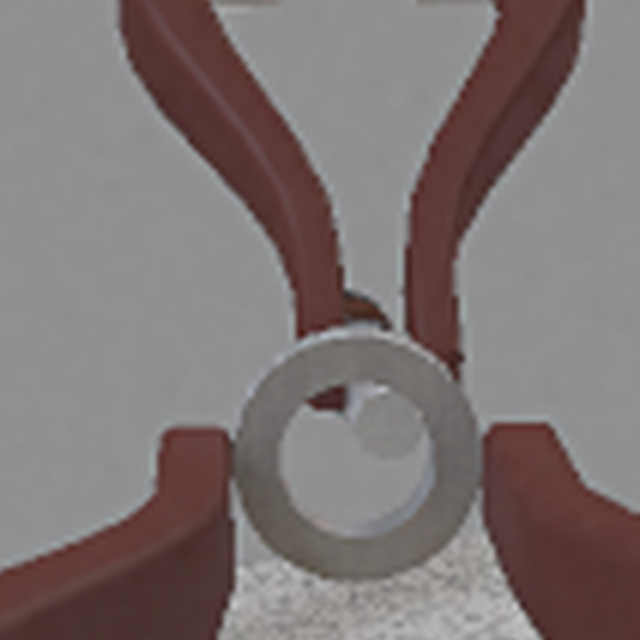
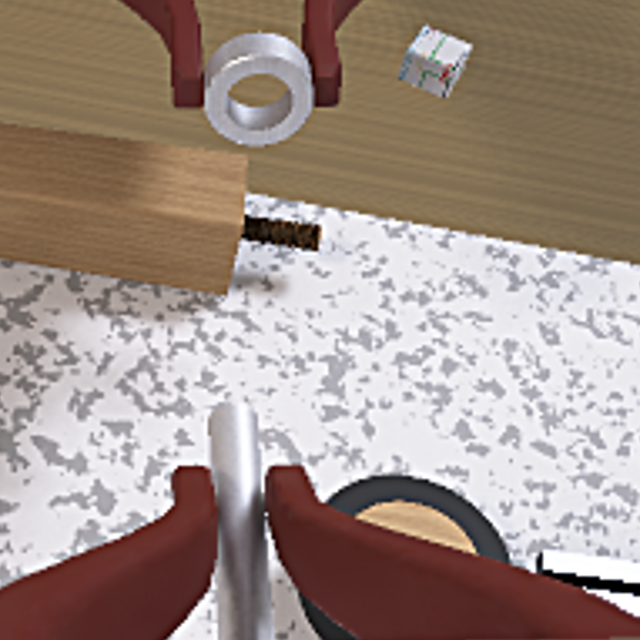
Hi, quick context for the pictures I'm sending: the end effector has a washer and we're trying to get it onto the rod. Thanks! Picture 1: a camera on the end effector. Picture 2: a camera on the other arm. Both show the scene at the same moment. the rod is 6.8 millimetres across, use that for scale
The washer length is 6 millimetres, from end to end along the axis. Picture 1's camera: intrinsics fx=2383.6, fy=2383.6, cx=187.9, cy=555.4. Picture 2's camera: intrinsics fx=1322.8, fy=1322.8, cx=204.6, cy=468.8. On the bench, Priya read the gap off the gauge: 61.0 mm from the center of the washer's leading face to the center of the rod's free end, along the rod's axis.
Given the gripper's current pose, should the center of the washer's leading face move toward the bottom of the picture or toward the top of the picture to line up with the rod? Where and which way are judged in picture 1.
down
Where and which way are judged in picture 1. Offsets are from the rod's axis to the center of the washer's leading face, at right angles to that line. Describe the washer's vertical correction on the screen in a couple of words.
Move it down
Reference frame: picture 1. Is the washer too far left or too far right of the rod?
left
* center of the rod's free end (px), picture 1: (389, 425)
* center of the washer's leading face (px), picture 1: (352, 448)
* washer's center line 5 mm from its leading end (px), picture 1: (356, 458)
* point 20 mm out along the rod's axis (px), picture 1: (404, 454)
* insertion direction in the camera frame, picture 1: [0.02, -0.19, 0.98]
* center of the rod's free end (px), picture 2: (233, 420)
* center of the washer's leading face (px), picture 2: (259, 102)
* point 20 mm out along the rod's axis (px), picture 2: (226, 314)
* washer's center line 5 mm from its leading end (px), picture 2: (257, 83)
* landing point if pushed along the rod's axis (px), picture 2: (285, 387)
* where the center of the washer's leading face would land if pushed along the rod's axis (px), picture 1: (320, 359)
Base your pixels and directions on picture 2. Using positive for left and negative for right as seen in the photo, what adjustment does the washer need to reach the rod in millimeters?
+7 mm
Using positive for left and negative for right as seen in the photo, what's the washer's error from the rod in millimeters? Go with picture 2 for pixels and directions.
-7 mm
